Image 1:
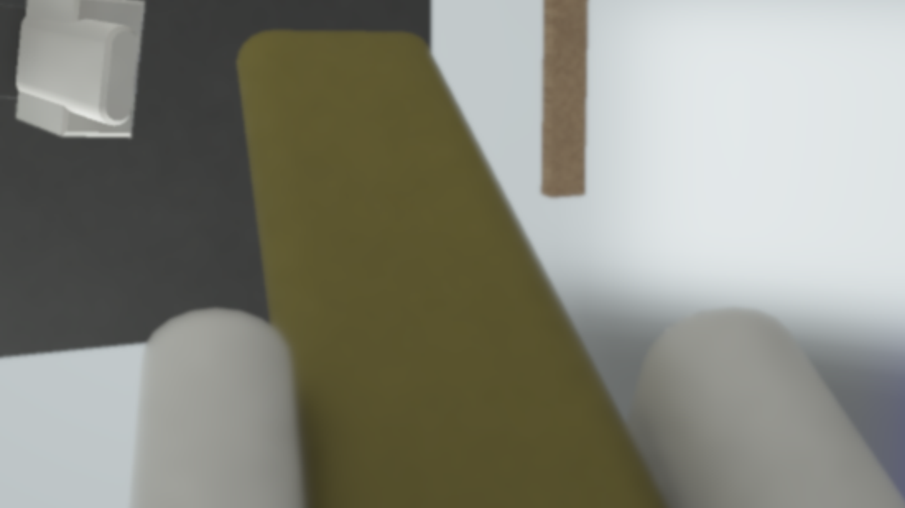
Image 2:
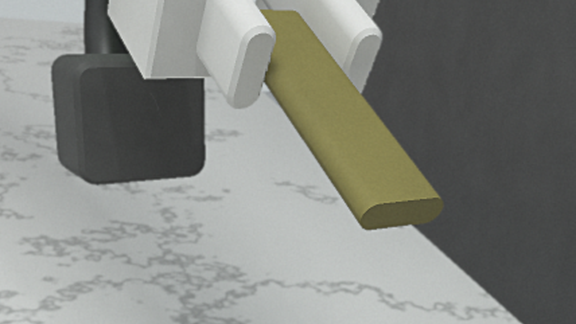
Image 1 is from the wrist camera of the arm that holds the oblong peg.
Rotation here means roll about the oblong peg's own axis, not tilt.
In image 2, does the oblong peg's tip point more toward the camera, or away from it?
toward
